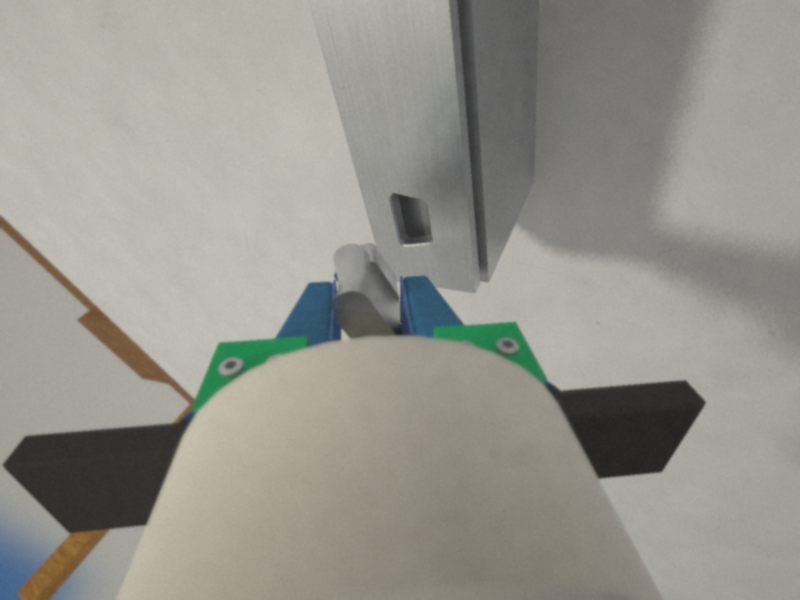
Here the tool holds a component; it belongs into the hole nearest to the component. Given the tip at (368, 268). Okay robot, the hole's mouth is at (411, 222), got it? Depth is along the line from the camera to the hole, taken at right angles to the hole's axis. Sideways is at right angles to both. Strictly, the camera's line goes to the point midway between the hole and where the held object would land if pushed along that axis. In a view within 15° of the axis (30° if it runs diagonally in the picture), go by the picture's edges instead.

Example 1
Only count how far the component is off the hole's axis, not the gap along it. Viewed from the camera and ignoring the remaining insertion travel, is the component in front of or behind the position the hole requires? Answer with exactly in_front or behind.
behind
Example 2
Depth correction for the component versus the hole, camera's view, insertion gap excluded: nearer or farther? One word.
nearer
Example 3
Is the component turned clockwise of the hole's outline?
No.
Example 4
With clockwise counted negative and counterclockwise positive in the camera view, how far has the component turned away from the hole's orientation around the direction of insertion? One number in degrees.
+18°
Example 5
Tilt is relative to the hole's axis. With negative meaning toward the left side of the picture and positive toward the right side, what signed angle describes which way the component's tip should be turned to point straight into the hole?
+20°
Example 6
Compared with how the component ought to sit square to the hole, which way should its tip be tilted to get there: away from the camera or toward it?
Toward it
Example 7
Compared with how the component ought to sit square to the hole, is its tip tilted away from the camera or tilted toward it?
Away from the camera
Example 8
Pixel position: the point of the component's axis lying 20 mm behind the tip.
(370, 305)
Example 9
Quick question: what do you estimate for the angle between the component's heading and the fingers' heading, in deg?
0 degrees
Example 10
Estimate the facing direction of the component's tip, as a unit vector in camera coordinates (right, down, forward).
[-0.10, -0.57, 0.82]
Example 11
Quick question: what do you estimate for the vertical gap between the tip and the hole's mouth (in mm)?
24 mm
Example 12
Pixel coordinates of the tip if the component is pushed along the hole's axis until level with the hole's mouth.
(400, 227)
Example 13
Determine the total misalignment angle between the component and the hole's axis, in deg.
33 degrees
